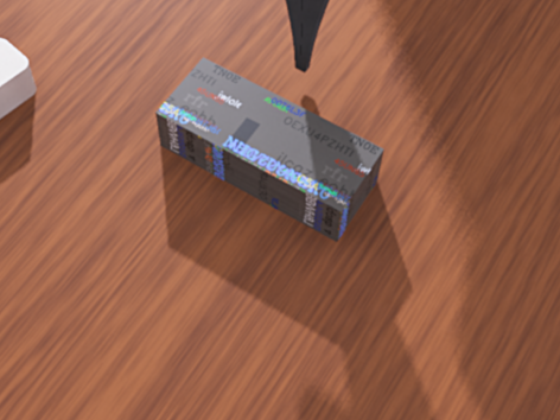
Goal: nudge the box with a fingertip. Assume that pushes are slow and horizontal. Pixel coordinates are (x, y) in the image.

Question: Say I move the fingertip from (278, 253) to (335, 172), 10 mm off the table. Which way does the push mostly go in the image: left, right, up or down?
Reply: up

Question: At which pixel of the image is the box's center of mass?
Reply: (268, 147)

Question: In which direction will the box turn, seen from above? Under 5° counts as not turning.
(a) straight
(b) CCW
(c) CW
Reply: b
